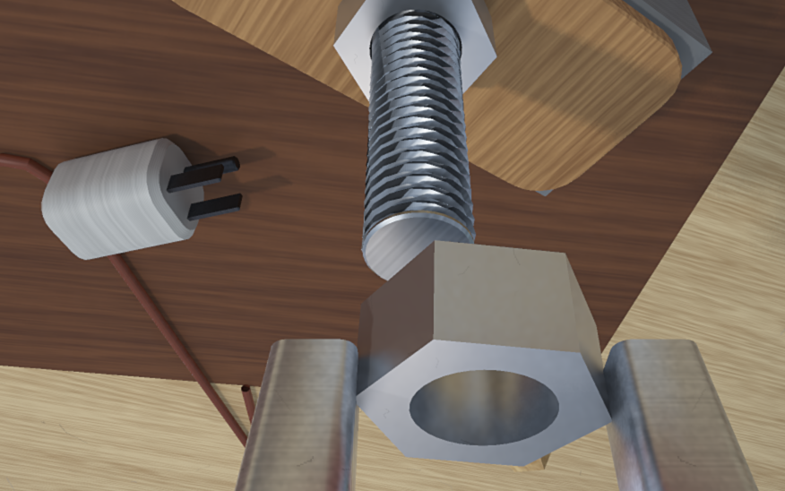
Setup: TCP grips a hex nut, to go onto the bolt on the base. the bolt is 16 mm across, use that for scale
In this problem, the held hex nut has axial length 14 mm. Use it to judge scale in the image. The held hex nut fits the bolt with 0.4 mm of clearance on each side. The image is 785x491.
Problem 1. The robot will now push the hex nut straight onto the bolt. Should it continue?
No. Shift the hex nut 7.5 mm left and 1.1 mm away from the camera. Then slide it straight on.
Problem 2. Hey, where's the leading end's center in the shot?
[479, 312]
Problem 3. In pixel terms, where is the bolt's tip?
[418, 254]
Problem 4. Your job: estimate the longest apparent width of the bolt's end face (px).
106
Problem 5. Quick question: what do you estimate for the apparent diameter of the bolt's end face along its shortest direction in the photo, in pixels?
69
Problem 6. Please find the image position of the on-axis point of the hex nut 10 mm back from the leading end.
[482, 382]
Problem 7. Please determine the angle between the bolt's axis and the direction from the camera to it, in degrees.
49.1
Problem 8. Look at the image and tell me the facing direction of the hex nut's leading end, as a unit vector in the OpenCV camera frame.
[0.03, -0.73, 0.68]
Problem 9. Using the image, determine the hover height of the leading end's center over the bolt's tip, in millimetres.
11.1
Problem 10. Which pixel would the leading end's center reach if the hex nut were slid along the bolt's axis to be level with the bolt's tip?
[474, 246]
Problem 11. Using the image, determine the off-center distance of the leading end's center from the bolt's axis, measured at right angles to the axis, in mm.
7.6
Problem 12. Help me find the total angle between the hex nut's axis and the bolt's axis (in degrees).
2.0
